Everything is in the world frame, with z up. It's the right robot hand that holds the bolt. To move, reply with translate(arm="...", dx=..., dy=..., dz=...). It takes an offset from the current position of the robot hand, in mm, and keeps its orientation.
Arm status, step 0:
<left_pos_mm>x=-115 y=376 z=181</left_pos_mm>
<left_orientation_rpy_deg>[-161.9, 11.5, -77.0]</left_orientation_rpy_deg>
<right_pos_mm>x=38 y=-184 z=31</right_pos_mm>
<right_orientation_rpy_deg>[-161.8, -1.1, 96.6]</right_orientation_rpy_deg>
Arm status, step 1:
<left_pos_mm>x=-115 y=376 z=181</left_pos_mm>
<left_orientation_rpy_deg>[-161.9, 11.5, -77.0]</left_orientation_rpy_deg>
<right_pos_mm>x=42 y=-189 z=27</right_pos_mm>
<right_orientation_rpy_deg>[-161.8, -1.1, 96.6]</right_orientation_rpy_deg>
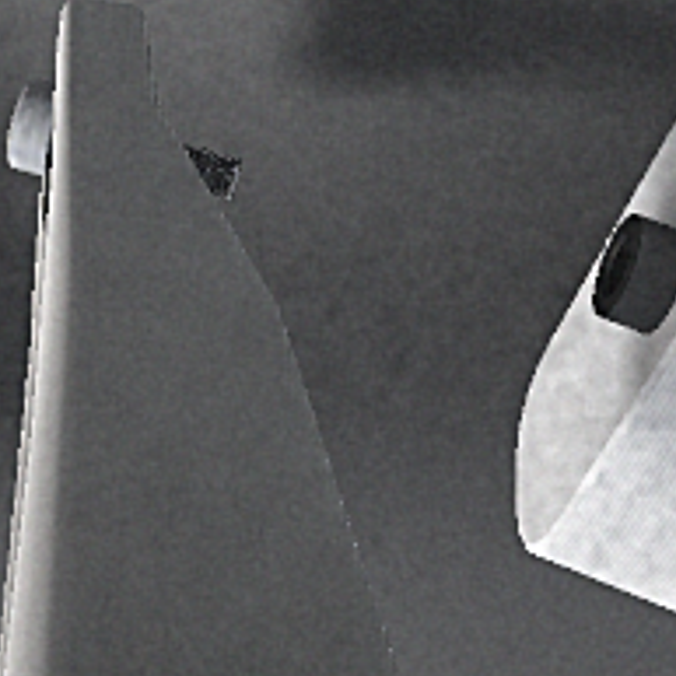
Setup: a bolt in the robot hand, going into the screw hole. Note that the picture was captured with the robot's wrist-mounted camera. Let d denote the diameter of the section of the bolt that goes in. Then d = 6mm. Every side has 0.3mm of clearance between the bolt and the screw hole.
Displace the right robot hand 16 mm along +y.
translate(arm="right", dx=0, dy=16, dz=0)
